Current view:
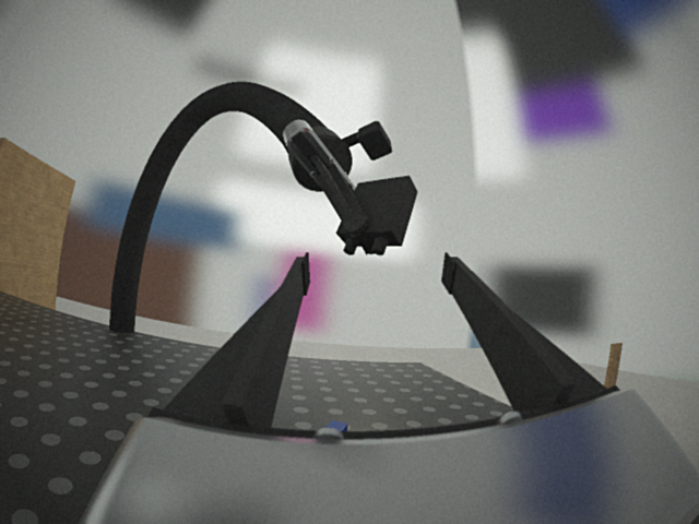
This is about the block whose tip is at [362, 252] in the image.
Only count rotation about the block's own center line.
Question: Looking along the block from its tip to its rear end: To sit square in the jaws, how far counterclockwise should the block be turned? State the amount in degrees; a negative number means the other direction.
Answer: +1
